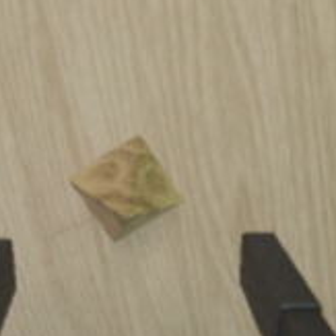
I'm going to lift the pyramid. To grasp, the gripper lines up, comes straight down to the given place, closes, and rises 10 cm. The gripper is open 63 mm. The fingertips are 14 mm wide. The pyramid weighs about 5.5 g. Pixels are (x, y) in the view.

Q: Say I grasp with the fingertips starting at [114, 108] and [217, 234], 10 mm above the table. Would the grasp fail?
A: Yes
